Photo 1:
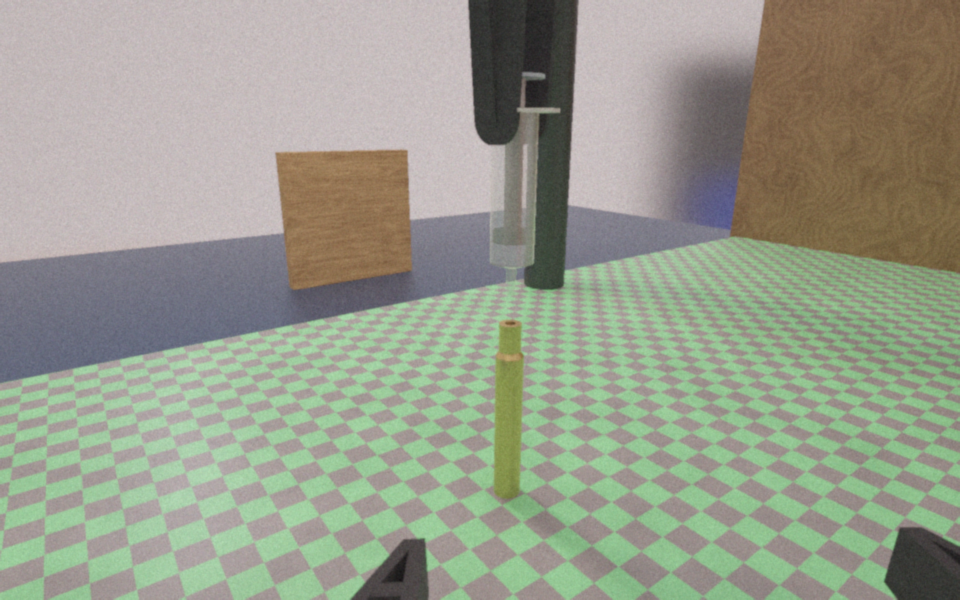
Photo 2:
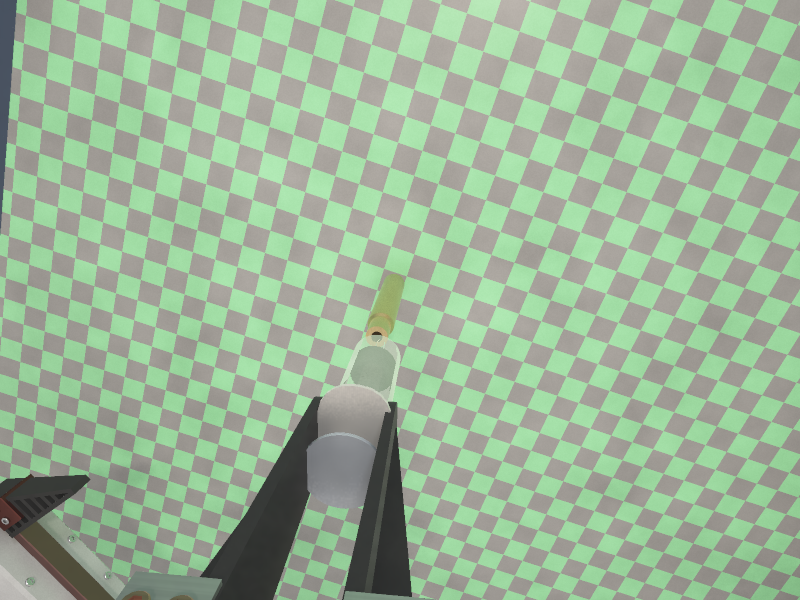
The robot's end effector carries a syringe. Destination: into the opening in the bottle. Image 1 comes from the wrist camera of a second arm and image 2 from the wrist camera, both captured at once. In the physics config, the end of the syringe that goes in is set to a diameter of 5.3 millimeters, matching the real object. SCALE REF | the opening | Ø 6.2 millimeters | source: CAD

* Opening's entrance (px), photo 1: (510, 323)
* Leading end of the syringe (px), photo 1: (510, 293)
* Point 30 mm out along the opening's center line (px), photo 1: (511, 267)
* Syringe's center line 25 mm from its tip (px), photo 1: (512, 247)
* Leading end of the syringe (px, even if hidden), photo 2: (380, 343)
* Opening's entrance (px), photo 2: (376, 336)
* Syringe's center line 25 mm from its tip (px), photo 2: (374, 363)
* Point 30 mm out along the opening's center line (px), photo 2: (369, 359)
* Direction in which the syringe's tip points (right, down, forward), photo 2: [0.08, -0.30, 0.95]
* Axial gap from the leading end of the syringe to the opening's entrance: 14.7 mm
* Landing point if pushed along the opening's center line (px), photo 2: (384, 332)
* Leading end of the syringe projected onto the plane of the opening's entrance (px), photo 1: (510, 320)
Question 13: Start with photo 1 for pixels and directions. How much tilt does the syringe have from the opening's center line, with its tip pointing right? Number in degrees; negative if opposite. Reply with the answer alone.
0
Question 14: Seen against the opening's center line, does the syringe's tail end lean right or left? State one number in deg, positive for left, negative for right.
0
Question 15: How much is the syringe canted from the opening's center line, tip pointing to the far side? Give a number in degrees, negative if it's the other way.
0
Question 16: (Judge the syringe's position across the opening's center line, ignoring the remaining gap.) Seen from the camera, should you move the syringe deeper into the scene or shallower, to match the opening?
Shallower
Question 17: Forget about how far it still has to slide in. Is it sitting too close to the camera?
No
